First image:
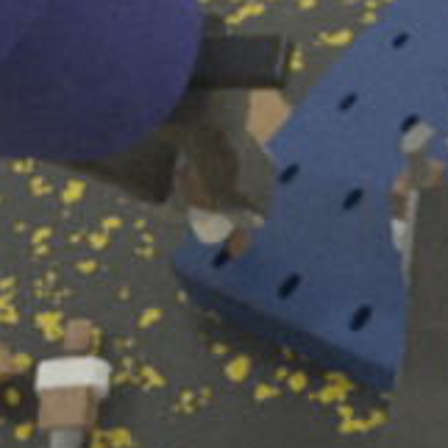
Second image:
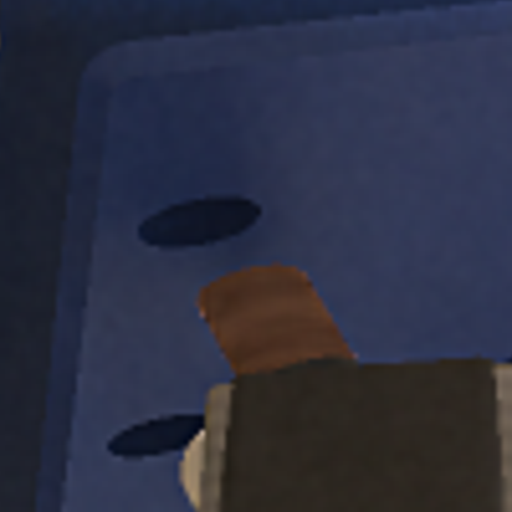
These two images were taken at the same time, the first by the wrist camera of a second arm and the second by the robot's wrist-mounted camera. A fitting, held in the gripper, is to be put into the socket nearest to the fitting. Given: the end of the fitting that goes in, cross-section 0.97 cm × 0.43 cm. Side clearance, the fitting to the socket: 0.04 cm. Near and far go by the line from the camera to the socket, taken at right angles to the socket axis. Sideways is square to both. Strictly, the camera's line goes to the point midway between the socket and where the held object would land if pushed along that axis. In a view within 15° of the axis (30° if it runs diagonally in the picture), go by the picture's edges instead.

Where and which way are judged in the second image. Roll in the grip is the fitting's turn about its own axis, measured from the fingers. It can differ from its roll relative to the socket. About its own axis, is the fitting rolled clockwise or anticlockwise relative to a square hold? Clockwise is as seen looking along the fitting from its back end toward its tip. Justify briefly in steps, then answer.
Across its tip, its midline runs from (198, 296) to (300, 275)
Square in the fingers, that would run from (199, 307) to (300, 265)
So it's rolled about 15° clockwise
Final answer: clockwise
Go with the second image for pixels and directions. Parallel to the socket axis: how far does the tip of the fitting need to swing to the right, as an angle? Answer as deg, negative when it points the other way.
2
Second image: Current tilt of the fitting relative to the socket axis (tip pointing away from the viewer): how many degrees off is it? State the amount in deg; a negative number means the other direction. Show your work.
Tip at (250, 286)
10 mm back along its center line: (296, 368)
If it were straight, that would be at (295, 374)
The difference has a component of 4.3 px toward the viewer
At about 7.55 px/mm, that's 4.3 / 7.55 = 0.6 mm
Its back end leans asin(0.6 / 10) = 3° that way, so its tip points away from the viewer
Final answer: 3
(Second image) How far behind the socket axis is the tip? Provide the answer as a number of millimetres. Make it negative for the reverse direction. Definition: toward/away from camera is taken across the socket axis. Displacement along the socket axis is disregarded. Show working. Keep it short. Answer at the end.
The second image: tip at (250, 286), socket at (200, 222)
The first image: tip at (241, 247), socket at (223, 256)
Let g be the gap along the axis, d the offset away from the second image's camera, and s the offset to the right in the second image
s ≈ 1.3 mm
In the second image it looks 6.4 mm out along the axis: 0.75 g + 0.66 d = 6.4
In the first image it looks 6.3 mm across the axis (right is positive): 0.9 d + 0.43 s = 6.3
Solving: g = 2.9 mm, d = 6.4 mm
Final answer: 6.4
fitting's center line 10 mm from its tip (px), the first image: (232, 227)
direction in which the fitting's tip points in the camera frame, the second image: [-0.41, -0.72, 0.56]
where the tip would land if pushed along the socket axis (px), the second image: (237, 262)
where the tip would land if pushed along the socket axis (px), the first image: (242, 253)
